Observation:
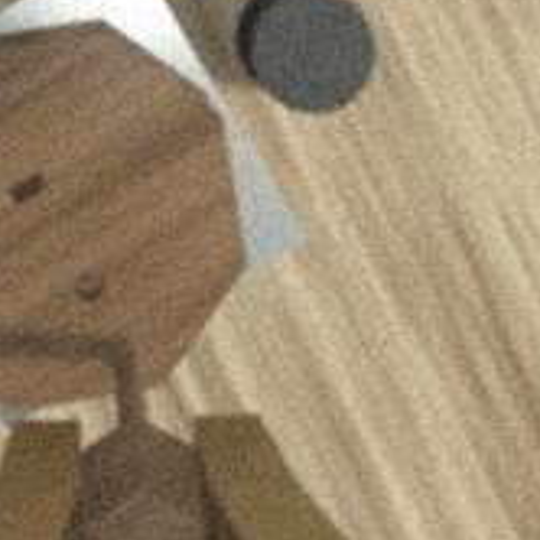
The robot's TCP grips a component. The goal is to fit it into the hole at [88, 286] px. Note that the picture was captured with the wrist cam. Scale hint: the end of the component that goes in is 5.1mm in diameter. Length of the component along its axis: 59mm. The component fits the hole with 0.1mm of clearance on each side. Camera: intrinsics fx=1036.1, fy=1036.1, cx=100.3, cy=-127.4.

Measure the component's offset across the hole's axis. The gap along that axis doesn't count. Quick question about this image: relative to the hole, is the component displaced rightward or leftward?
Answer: It's displaced rightward.

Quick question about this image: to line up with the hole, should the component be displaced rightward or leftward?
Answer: It should be displaced leftward.

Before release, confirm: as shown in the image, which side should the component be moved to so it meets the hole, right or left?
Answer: Left

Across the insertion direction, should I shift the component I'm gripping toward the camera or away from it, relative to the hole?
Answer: I should shift it toward the camera.

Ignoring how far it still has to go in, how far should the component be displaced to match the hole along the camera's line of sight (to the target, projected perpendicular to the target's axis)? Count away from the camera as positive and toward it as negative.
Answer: -11.6 mm

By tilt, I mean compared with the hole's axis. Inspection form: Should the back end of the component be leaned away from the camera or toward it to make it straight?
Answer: The back end should be leaned 2° toward the camera.

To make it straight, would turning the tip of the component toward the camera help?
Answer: No
